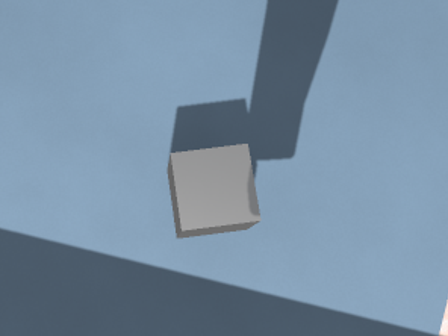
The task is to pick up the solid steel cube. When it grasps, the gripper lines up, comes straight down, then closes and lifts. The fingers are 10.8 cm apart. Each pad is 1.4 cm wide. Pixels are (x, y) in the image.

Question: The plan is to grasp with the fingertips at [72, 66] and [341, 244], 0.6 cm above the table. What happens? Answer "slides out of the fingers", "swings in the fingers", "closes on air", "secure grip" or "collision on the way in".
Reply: slides out of the fingers
